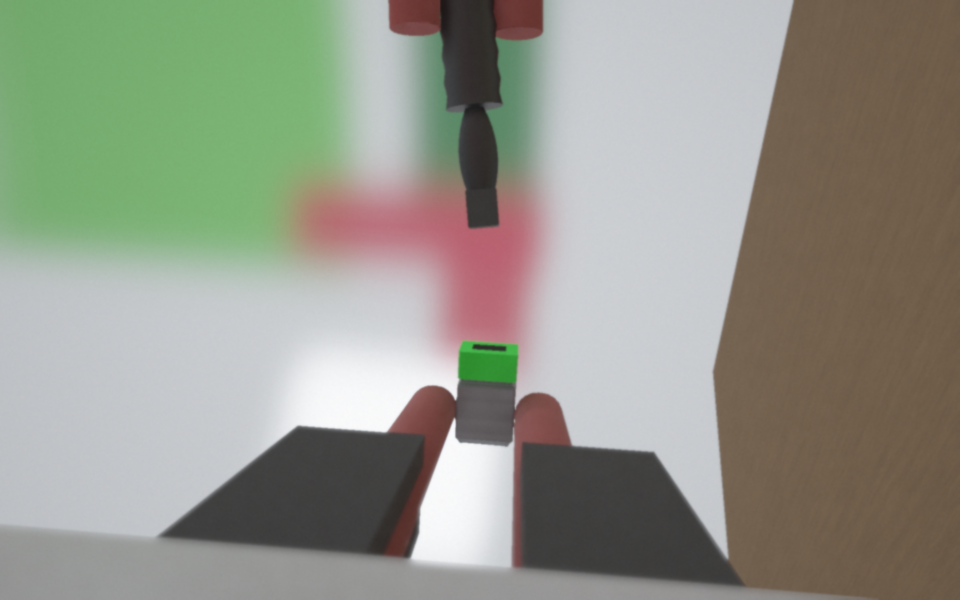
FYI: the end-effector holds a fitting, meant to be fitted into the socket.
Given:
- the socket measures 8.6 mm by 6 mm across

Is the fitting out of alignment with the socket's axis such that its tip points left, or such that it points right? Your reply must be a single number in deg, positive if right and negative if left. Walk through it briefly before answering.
Tip at (484, 227)
50 mm back along its center line: (467, 19)
If it were straight, that would be at (496, 8)
The difference has a component of 29.0 px left
At about 4.25 px/mm, that's 29.0 / 4.25 = 6.8 mm
Its rear end leans asin(6.8 / 50) = 8° that way, so its tip points right
So: 8
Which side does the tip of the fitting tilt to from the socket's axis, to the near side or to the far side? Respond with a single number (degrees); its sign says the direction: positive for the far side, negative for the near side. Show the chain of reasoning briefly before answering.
If it were straight, the fitting would be seen about 87° from end-on
It's seen about 95° from end-on
Its rear end leans 95 - 87 = 8° to the far side, so its tip points to the near side
So: -8
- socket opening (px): (489, 347)
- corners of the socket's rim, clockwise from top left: (473, 343), (506, 346), (506, 351), (471, 349)
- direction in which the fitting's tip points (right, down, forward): [0.08, 1.00, 0.02]
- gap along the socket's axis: 29.9 mm
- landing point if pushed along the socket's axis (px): (477, 347)
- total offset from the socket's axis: 3.0 mm
